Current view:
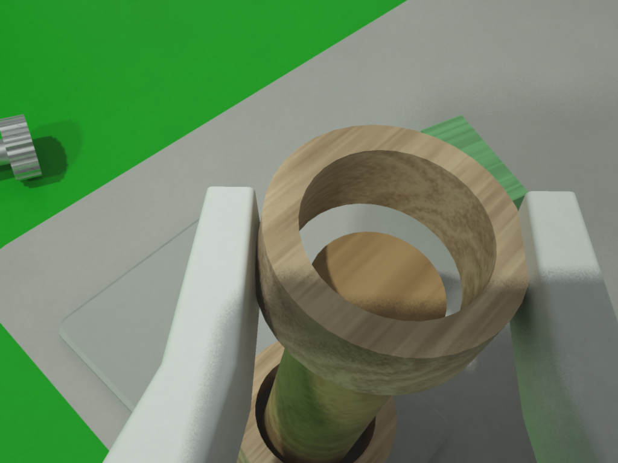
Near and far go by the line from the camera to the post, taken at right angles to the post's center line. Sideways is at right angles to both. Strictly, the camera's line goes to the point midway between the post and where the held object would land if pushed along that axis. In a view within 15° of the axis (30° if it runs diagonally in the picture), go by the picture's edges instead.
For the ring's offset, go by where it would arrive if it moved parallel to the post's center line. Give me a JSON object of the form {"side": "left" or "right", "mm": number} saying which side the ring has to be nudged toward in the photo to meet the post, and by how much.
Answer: {"side": "right", "mm": 1.1}

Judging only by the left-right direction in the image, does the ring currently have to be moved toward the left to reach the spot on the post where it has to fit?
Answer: No

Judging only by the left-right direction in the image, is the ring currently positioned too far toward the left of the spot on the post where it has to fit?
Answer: Yes
